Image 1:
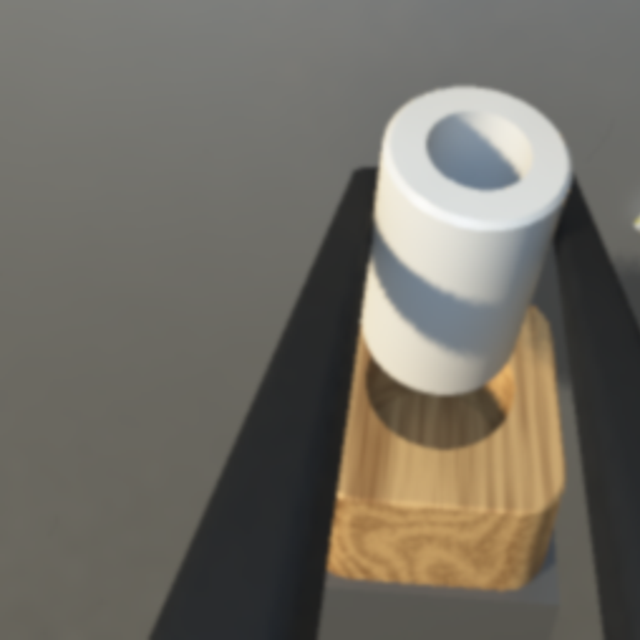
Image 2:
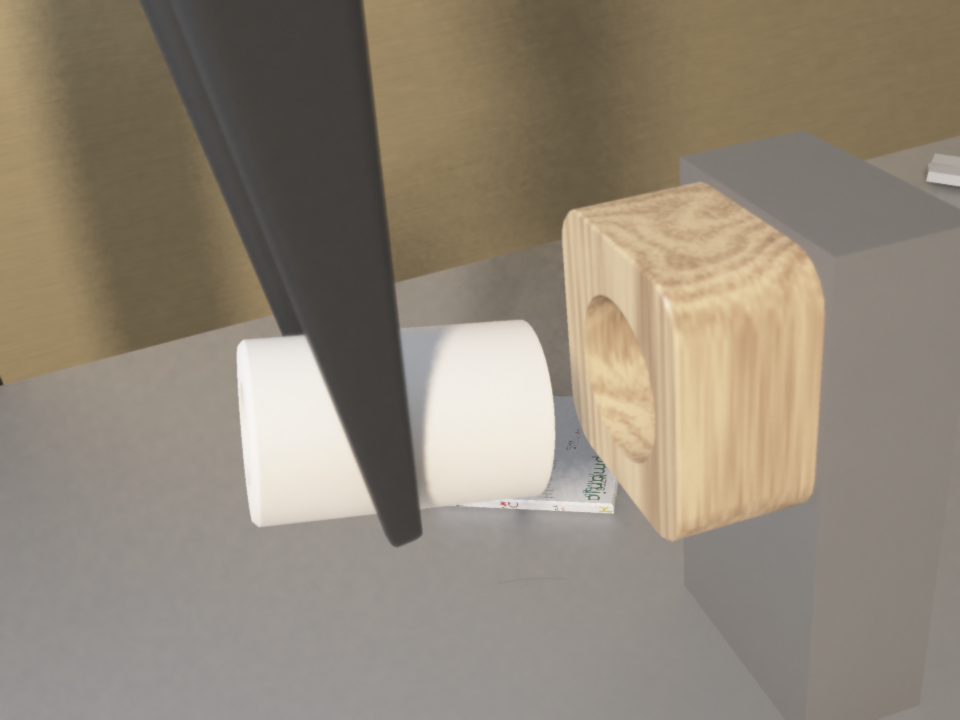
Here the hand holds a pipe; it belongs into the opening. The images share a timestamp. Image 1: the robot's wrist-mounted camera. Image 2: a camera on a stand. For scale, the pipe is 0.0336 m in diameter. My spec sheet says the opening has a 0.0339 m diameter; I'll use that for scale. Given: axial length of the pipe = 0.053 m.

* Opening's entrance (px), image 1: x=440, y=380
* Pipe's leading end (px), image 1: x=440, y=318
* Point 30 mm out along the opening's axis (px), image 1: x=452, y=284
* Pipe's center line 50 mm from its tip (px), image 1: x=476, y=159
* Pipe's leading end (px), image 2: x=526, y=407
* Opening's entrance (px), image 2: x=617, y=379
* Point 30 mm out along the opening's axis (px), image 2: x=471, y=416
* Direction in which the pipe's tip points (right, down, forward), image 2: [0.97, -0.08, 0.24]
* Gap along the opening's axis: 19.6 mm
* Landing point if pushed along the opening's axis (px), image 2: x=621, y=383
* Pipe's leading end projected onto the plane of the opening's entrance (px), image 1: x=432, y=379
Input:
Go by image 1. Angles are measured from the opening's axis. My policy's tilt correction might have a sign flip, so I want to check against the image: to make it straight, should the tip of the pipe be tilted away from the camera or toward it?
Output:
The tip should be tilted toward the camera.
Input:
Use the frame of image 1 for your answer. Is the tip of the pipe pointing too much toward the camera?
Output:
No
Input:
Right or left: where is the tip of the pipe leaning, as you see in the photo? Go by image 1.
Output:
left
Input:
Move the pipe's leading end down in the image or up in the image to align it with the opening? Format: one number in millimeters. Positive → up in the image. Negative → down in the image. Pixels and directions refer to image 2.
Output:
0.9
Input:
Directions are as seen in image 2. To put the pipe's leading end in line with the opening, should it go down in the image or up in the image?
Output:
Up
